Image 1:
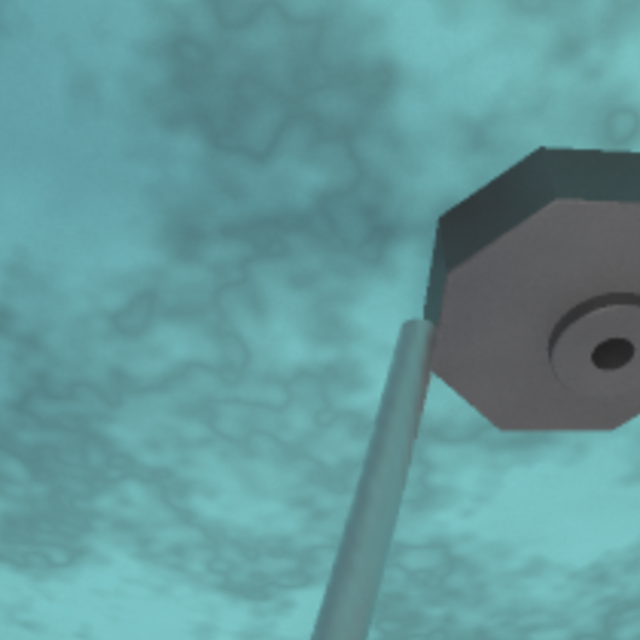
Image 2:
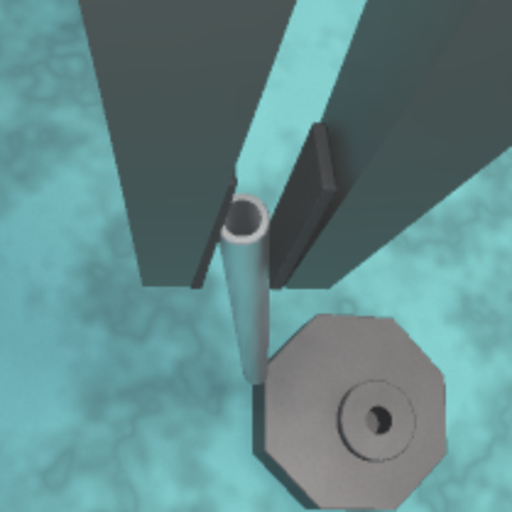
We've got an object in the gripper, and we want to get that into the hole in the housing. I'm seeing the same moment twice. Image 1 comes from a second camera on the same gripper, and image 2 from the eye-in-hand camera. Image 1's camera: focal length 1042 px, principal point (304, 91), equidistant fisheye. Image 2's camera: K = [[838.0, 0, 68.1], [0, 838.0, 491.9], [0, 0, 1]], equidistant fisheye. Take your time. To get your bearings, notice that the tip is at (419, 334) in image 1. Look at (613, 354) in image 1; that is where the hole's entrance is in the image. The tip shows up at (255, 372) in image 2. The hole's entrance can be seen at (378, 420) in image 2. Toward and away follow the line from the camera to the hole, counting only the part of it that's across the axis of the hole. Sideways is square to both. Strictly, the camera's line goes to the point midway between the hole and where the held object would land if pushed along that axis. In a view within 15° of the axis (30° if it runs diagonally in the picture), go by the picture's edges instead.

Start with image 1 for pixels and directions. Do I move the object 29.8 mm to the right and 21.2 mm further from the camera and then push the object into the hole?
Not yet. Tilt the object's back end 12° to the right and 4° further from the camera, pivoting on its tip. Then make that move, and slide it straight in.
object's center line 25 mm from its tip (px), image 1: (389, 452)
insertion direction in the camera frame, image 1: [0.02, -0.48, 0.88]
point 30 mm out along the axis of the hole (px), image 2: (424, 408)
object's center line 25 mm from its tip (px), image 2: (254, 354)
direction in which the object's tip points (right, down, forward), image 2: [0.23, 0.01, 0.97]
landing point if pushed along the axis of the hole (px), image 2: (249, 376)
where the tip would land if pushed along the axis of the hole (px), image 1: (416, 301)
